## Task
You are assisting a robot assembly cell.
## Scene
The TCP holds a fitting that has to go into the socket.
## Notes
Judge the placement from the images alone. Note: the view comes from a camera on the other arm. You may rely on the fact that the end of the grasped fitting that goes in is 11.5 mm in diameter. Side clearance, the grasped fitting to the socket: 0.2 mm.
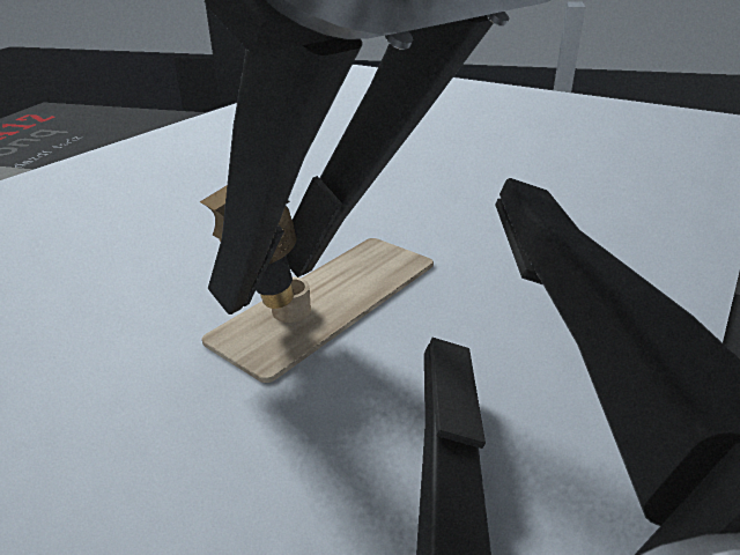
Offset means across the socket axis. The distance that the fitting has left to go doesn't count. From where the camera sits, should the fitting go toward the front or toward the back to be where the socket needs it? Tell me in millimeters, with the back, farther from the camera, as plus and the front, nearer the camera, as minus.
+8.2 mm

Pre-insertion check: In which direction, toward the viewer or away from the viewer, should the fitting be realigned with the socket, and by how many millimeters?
Away from the viewer, 8.2 mm

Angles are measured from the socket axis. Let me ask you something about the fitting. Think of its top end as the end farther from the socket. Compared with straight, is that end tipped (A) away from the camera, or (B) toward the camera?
B

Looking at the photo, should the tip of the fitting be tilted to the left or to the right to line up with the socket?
To the left.

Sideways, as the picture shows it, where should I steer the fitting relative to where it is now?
Further right
